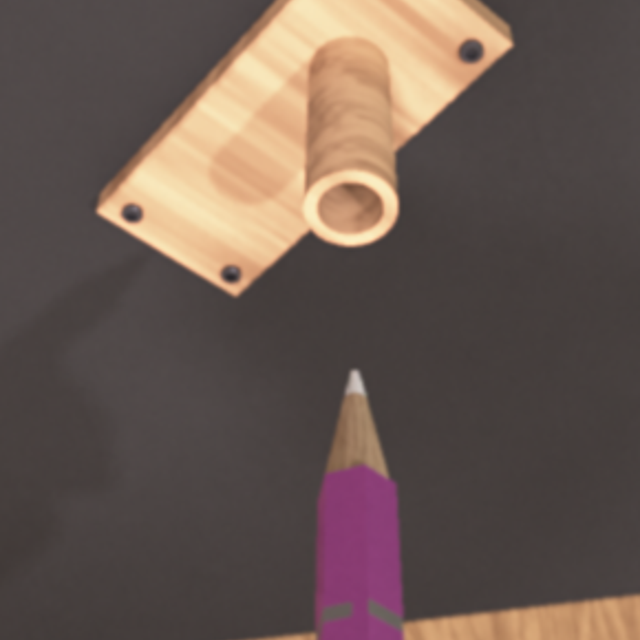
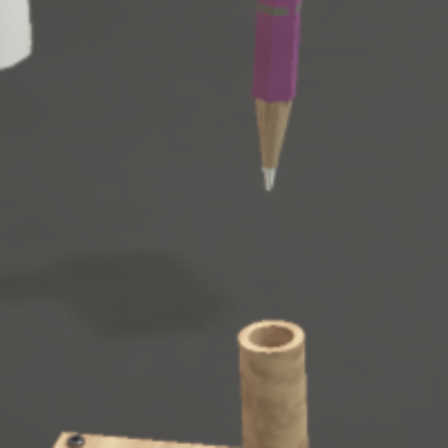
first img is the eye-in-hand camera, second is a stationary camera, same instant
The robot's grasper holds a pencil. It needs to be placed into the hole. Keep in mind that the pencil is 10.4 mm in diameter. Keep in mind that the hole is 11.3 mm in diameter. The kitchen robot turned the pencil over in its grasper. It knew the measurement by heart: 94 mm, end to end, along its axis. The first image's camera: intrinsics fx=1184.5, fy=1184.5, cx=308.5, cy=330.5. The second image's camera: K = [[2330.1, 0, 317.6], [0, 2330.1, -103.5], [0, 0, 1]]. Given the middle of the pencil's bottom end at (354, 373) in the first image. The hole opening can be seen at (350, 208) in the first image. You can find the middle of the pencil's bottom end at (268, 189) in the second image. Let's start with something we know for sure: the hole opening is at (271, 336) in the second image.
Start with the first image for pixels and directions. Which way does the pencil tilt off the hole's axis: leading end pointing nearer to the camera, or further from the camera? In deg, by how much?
further, 6°

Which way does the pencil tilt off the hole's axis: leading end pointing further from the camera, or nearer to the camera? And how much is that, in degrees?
further, 6°
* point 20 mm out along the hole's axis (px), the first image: (351, 290)
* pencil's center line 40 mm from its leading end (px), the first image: (358, 598)
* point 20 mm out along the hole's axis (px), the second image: (268, 260)
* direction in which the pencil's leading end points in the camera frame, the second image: [-0.06, 0.97, 0.25]
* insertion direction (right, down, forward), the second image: [0.03, 0.95, 0.30]
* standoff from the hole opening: 38.0 mm
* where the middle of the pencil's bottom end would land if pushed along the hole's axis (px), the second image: (274, 336)
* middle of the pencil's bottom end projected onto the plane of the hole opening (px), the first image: (352, 205)
